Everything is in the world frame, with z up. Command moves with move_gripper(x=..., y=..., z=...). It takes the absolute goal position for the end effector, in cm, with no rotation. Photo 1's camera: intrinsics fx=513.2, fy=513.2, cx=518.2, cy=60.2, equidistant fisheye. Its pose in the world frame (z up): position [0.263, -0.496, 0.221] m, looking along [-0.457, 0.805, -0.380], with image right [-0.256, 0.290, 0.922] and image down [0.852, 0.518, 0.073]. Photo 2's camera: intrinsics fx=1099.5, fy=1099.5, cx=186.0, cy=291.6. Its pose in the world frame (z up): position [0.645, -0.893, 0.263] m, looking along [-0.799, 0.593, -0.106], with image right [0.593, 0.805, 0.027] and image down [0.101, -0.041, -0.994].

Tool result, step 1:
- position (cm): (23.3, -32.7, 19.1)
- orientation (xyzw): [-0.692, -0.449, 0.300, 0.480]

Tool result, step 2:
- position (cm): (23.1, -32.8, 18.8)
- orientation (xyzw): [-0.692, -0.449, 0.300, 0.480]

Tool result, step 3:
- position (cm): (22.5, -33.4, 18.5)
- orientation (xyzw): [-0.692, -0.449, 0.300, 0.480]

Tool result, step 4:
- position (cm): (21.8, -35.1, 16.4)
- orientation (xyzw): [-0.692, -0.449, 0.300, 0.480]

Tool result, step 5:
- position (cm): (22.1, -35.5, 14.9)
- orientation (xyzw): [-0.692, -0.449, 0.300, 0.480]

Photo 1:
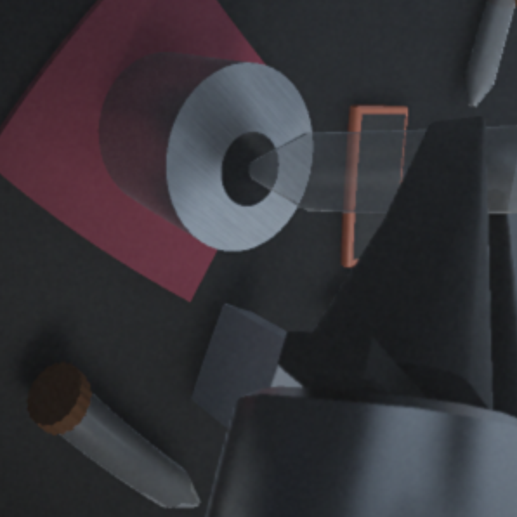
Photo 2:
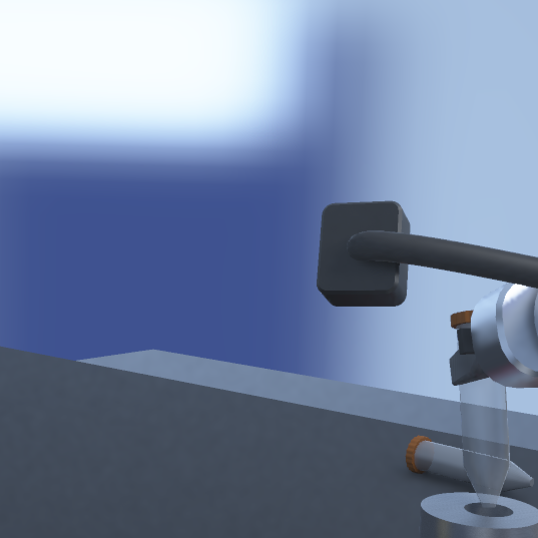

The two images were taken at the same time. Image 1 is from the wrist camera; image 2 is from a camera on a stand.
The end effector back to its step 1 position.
move_gripper(x=23.3, y=-32.7, z=19.1)
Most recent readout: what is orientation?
[-0.692, -0.449, 0.300, 0.480]
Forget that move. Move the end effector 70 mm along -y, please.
move_gripper(x=22.1, y=-42.5, z=14.9)
